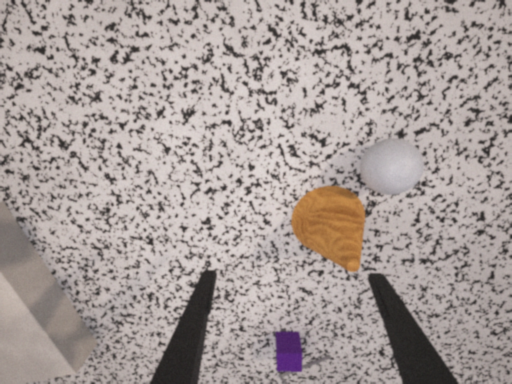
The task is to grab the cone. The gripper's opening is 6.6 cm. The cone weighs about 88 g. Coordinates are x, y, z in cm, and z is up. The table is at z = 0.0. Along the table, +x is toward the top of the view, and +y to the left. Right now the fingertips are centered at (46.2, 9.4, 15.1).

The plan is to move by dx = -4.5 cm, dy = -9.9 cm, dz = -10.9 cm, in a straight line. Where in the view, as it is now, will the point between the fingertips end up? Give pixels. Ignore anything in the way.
(386, 239)

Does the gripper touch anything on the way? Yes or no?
Yes
